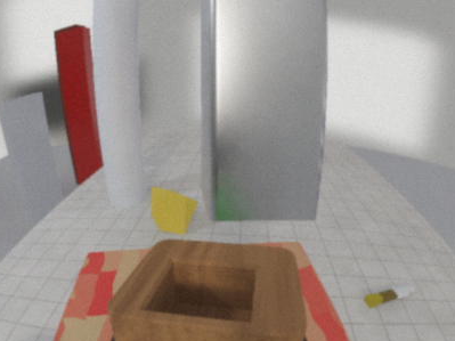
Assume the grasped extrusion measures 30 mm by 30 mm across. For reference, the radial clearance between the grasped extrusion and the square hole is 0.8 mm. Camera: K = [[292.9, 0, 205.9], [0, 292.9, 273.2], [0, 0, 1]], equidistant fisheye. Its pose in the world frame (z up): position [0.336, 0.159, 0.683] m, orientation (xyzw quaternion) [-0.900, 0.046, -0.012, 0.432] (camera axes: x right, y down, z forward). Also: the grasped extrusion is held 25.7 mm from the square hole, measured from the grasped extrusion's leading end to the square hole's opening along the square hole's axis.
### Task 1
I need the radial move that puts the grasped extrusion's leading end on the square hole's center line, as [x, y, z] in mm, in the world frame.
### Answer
[-14.9, -3.5, 1.1]
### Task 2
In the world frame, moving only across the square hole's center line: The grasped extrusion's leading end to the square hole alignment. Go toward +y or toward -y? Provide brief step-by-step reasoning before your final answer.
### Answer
Move to the right ≈ -14.1 mm, along [0.98, -0.18, 0.00]
Move away from the viewer ≈ -6.2 mm, along [0.17, 0.97, -0.16]
y: -14.1 × -0.18 + -6.2 × 0.97 = -3.5 mm
=> -y
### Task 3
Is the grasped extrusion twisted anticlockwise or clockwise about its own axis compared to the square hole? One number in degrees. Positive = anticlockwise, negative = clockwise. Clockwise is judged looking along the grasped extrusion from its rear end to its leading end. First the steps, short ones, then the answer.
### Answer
Across its leading end, its midline runs from (204, 205) to (298, 205)
Matched to the square hole, that would run from (205, 201) to (301, 208)
So it's rolled about 15° anticlockwise
=> 15
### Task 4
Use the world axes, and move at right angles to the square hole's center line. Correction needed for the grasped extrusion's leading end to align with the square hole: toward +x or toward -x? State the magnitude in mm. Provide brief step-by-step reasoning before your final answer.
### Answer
Move to the right ≈ -14.1 mm, along [0.98, -0.18, 0.00]
Move away from the viewer ≈ -6.2 mm, along [0.17, 0.97, -0.16]
x: -14.1 × 0.98 + -6.2 × 0.17 = -14.9 mm
=> 14.9 mm -x
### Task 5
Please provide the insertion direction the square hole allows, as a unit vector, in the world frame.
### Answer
[-0.03, -0.16, -0.99]
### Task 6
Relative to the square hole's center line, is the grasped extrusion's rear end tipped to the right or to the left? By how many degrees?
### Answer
0°
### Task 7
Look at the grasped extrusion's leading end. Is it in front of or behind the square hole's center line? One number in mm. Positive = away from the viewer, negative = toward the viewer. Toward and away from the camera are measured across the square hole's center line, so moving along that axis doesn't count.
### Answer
6.2
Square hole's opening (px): (206, 285)
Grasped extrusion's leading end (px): (253, 204)
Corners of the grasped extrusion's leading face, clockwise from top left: (201, 193), (283, 193), (318, 220), (209, 221)
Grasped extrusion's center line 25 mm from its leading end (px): (256, 122)
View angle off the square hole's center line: 58°
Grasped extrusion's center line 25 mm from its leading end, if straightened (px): (257, 122)
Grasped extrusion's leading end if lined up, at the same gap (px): (206, 208)
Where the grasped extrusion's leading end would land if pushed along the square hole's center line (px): (248, 277)
